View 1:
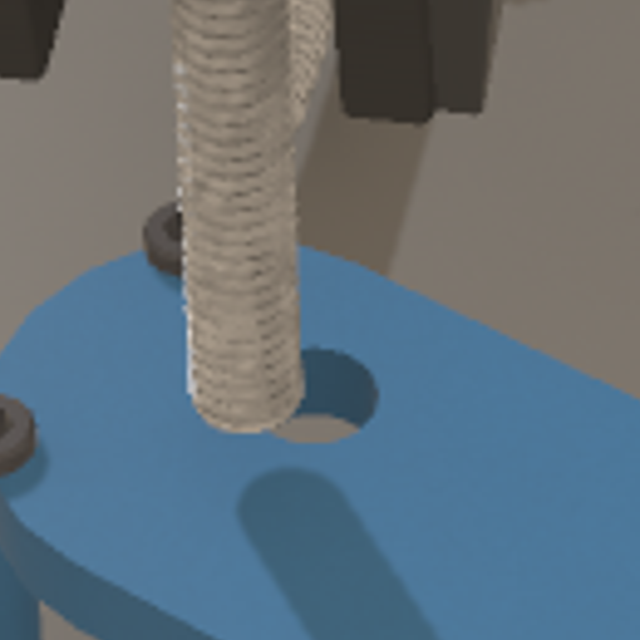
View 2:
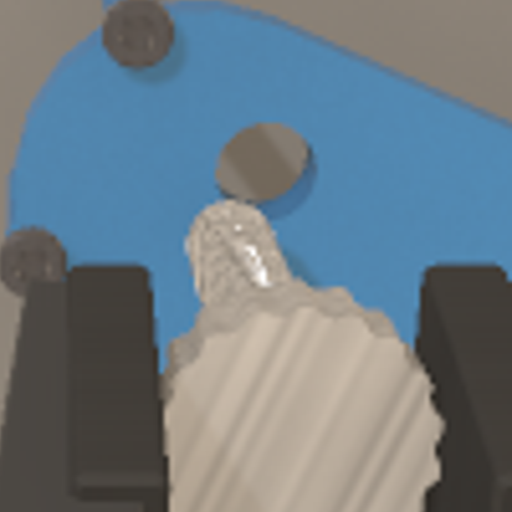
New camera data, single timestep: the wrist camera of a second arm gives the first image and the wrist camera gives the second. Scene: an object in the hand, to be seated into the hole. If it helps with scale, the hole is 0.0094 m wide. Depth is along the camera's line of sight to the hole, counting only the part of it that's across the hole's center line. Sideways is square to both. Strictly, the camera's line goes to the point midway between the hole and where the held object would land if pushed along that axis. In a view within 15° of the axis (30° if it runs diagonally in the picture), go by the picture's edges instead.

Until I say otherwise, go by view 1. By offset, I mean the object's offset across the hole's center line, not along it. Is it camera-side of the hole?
Yes.

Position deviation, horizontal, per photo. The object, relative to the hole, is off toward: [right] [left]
Left

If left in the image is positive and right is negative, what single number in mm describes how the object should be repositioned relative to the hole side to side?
-5 mm

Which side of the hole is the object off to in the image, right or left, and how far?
Left, 5 mm
